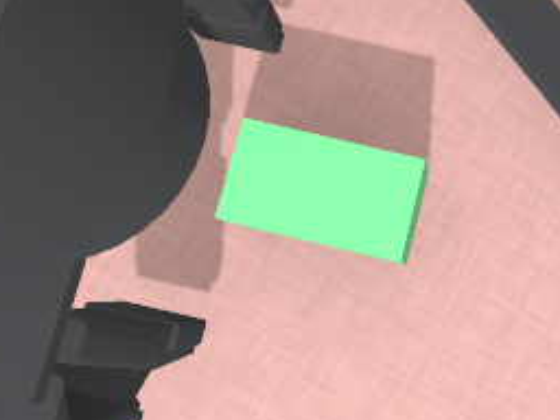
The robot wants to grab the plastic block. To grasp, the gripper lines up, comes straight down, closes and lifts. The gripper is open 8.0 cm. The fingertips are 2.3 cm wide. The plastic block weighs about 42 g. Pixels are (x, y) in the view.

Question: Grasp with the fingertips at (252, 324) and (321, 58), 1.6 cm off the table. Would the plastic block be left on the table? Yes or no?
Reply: No
